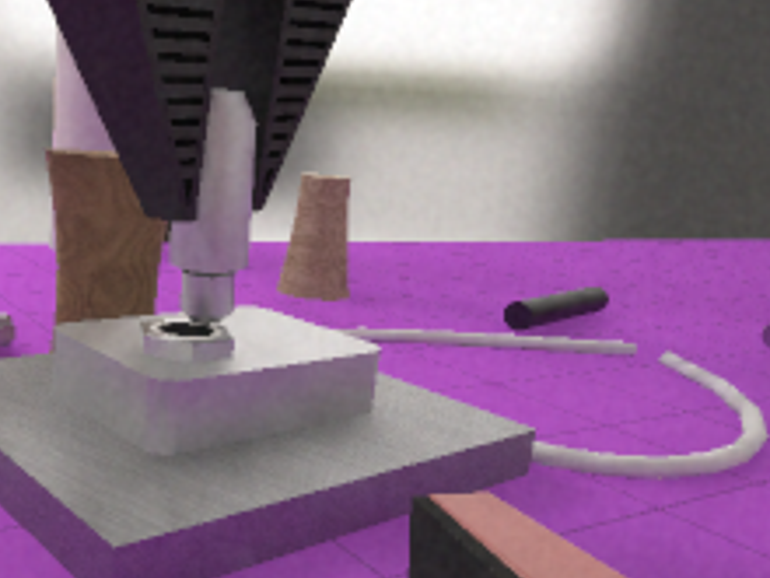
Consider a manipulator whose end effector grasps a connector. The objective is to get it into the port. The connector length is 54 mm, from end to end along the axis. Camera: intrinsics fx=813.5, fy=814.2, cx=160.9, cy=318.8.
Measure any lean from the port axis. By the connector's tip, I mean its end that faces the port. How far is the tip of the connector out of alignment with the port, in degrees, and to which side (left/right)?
2 degrees, right
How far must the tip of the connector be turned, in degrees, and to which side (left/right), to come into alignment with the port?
2 degrees, left
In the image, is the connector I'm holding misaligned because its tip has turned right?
Yes
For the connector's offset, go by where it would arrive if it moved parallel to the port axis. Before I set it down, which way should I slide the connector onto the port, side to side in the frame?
Left
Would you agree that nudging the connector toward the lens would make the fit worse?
No
